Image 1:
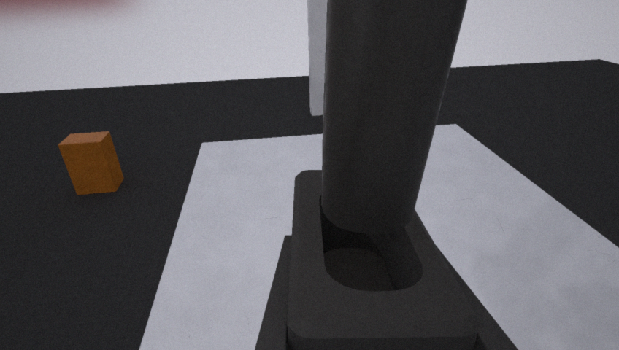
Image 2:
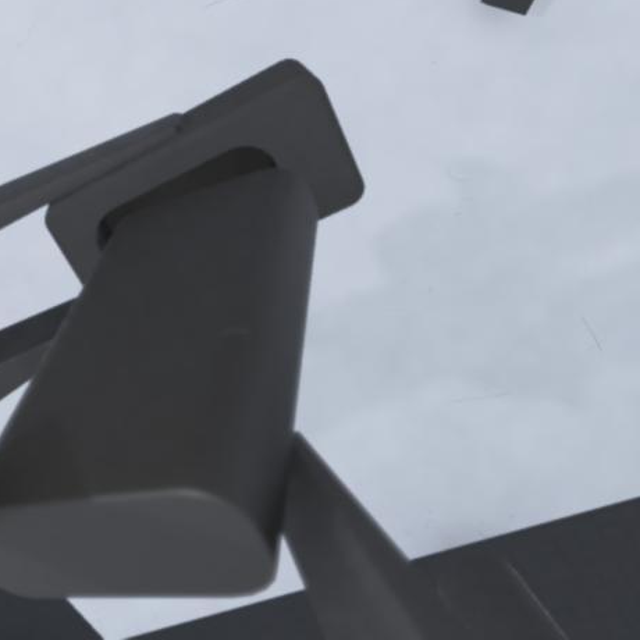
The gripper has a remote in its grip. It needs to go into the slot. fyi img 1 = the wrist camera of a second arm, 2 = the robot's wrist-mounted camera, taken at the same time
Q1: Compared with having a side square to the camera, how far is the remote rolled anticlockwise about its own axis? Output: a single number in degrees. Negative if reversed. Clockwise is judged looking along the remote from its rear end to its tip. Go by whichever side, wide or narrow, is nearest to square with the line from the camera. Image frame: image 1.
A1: 8
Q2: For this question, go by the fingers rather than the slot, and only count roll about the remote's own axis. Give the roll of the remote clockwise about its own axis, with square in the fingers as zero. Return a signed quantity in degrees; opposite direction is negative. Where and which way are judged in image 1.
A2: -32
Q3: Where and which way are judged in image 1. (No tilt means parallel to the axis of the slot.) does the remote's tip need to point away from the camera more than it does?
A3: no
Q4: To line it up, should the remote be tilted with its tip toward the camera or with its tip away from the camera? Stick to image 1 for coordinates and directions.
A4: Tilt it 15° with its tip toward the camera.
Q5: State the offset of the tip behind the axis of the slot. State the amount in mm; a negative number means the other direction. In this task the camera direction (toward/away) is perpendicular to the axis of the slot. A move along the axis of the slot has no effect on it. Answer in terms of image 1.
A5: 4
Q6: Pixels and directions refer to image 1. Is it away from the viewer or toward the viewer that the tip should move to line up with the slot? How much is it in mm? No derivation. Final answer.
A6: 4 mm toward
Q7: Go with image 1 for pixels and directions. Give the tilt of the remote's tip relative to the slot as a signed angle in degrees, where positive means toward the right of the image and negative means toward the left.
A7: -3°
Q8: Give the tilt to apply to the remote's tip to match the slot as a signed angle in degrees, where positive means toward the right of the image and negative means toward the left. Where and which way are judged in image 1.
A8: +3°
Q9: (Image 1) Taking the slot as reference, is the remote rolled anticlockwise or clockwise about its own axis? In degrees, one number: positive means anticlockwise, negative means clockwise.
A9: -3
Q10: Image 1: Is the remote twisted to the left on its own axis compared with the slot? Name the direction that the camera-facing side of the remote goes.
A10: yes
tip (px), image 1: (361, 164)
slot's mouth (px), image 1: (362, 226)
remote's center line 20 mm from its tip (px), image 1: (371, 84)
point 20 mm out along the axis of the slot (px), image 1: (367, 146)
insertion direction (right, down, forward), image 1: [0.00, 0.92, 0.39]
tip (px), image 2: (210, 229)
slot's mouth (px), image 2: (187, 216)
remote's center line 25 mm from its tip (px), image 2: (187, 294)
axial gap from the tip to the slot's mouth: 14 mm
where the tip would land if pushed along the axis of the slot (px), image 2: (205, 205)
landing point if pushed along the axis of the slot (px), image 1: (358, 217)
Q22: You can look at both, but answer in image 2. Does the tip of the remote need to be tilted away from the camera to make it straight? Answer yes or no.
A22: yes
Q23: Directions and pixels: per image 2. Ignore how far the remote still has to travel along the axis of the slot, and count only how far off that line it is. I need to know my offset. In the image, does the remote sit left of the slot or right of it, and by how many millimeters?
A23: Right of it, 4 mm
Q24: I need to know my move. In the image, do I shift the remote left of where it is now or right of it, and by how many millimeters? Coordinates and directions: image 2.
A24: Left of it, 4 mm
